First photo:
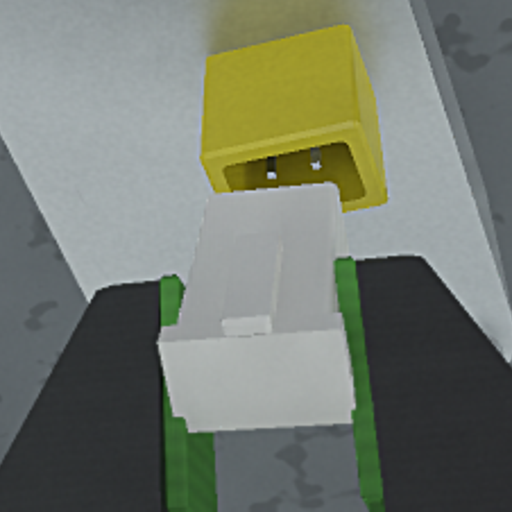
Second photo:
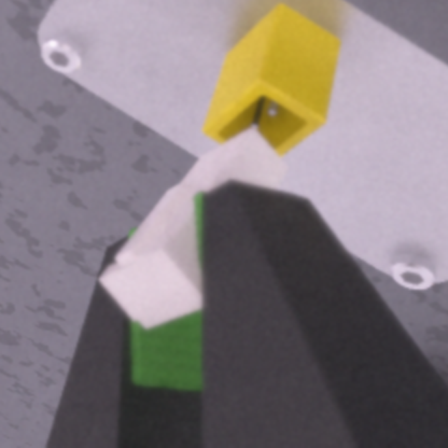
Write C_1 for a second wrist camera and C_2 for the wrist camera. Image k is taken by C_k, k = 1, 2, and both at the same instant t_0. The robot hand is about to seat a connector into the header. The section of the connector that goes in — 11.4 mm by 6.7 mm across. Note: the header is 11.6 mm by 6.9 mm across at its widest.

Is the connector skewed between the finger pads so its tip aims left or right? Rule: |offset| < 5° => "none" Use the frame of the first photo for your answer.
none
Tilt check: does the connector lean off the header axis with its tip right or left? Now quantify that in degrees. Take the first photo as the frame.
Right, 4°
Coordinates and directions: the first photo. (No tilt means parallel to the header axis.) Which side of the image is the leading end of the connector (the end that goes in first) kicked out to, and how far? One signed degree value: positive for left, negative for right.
-4°
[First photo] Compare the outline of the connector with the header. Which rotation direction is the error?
Clockwise
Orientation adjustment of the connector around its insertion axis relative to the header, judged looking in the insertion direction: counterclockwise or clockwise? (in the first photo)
counterclockwise
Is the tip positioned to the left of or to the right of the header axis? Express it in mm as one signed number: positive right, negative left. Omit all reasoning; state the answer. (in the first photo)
-1.6
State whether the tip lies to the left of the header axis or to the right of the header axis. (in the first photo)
Left
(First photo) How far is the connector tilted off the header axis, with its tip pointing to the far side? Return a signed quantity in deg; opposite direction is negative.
16
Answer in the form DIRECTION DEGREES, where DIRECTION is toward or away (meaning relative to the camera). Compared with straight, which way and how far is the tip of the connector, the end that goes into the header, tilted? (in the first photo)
away 16
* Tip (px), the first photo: (277, 222)
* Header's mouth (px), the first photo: (294, 182)
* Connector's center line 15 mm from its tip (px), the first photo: (264, 321)
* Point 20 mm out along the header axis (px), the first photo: (300, 368)
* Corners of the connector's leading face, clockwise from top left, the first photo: (205, 193), (336, 179), (349, 251), (220, 262)
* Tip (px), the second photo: (243, 162)
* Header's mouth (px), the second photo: (260, 128)
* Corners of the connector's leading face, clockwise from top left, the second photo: (199, 156), (253, 125), (291, 168), (234, 196)
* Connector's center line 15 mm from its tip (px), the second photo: (185, 244)
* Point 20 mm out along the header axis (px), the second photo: (224, 267)
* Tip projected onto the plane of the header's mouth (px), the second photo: (252, 132)
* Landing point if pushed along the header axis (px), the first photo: (276, 182)
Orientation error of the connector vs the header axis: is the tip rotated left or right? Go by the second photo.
Right
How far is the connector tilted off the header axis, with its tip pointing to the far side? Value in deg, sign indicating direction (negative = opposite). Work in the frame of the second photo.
7
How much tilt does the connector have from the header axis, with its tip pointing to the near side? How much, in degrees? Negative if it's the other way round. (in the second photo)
-7
